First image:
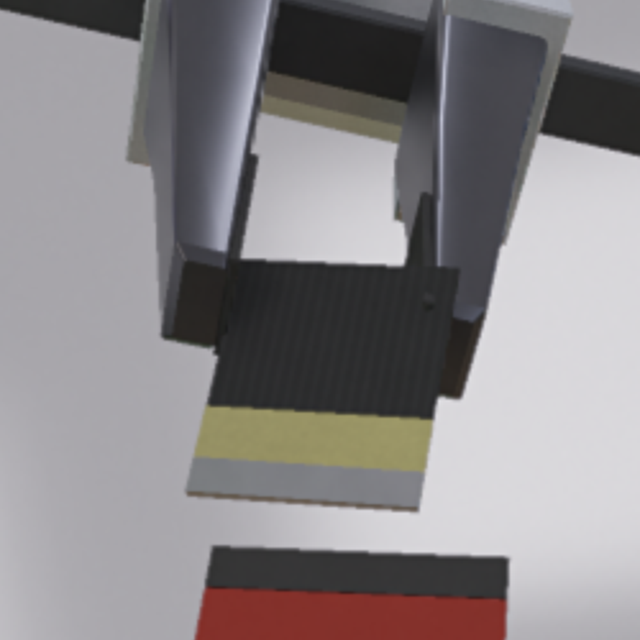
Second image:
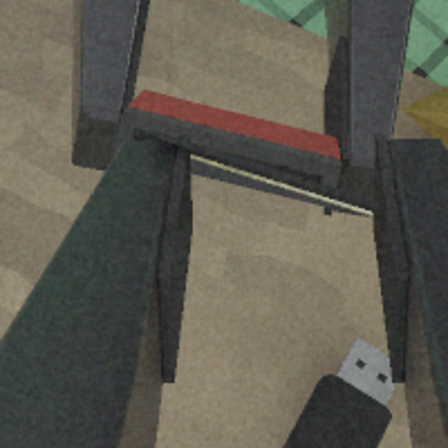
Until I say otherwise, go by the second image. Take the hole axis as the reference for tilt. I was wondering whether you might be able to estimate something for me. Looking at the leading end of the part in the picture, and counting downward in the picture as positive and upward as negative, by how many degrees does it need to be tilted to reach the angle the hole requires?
-13°
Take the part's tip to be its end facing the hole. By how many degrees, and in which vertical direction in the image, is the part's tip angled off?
13° down
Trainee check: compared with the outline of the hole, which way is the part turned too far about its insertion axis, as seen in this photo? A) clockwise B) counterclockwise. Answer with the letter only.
A
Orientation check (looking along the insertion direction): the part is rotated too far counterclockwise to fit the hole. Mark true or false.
False
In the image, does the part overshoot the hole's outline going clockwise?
Yes.
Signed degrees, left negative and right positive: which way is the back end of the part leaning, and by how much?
-2°
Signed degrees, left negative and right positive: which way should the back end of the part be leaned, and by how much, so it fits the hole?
+2°
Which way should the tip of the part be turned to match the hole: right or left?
Left
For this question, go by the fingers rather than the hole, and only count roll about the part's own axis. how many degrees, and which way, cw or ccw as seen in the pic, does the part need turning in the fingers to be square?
18° ccw
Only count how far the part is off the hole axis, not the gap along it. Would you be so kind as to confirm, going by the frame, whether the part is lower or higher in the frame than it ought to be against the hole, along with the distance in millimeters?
Lower, 1 mm
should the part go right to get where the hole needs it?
no
